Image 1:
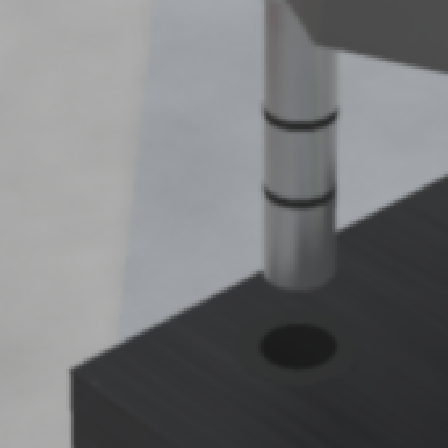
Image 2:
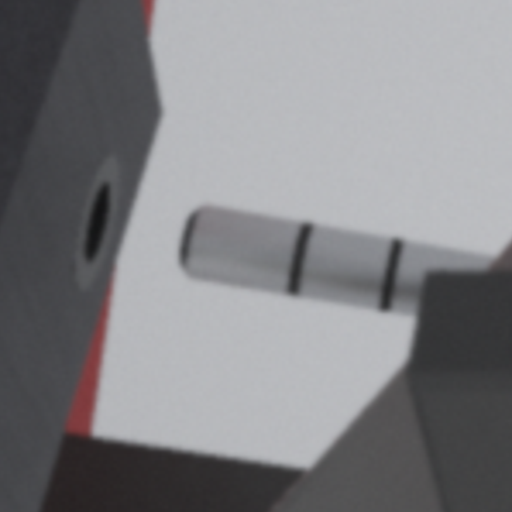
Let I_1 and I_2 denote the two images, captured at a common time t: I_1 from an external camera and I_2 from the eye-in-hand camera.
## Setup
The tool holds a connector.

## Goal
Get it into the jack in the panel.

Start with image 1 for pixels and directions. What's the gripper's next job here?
It's lined up and straight, so slide it straight in.
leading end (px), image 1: (299, 278)
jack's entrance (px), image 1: (298, 346)
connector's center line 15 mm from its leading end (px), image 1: (300, 128)
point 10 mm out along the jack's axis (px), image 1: (299, 250)
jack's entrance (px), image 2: (97, 222)
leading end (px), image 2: (185, 239)
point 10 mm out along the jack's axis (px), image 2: (222, 244)
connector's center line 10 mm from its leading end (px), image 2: (308, 260)
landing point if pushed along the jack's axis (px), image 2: (97, 223)
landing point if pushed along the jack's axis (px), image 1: (298, 345)
